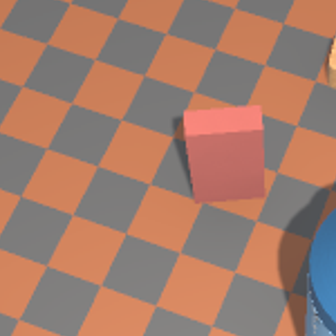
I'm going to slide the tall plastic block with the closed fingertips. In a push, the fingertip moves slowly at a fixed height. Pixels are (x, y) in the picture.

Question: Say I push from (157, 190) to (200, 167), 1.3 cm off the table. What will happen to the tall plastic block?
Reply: It slides, and turns clockwise by about 10° (seen from above).
